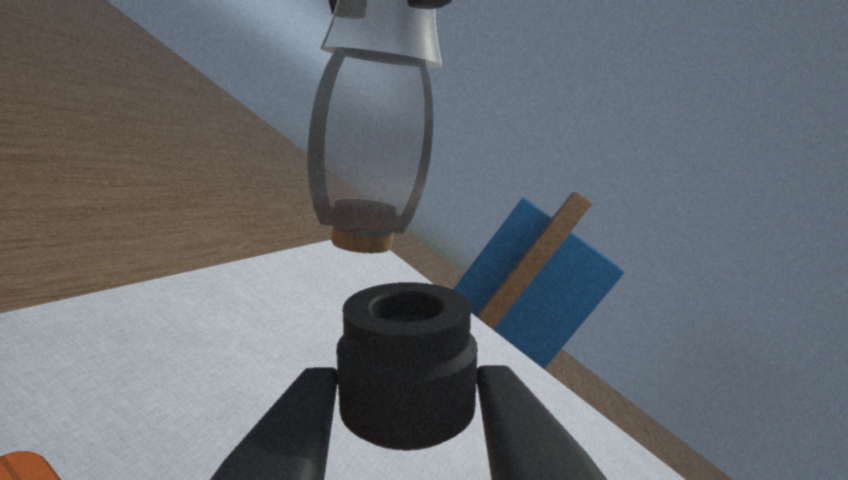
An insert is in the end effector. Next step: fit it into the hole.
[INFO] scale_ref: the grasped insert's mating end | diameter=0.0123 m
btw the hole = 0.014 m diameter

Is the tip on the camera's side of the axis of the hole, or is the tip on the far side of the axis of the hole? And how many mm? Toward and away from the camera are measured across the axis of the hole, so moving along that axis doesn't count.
far side, 8.2 mm
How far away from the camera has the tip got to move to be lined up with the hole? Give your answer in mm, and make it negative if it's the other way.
-8.2
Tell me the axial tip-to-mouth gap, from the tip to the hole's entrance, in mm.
9.8 mm
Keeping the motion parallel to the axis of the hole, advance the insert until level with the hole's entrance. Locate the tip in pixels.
[362, 290]
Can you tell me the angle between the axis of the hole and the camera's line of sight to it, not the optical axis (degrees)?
66°
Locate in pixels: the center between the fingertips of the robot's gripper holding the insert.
[384, 12]
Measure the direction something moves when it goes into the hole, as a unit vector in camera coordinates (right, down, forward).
[0.00, 0.96, 0.29]
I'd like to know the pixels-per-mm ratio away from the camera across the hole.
2.1
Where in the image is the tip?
[361, 245]
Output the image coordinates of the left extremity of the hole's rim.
[371, 306]
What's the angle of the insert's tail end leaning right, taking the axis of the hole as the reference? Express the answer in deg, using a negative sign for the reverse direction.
8
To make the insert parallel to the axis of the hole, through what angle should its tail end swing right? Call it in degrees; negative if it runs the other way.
-8
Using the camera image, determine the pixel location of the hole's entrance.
[406, 305]
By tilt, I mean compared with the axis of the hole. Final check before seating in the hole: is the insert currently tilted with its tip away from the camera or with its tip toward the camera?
It is tilted with its tip 3° toward the camera.
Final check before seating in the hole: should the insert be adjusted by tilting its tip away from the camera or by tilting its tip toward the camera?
It should be adjusted by tilting its tip 3° away from the camera.
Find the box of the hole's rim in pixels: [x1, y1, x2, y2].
[371, 291, 442, 320]
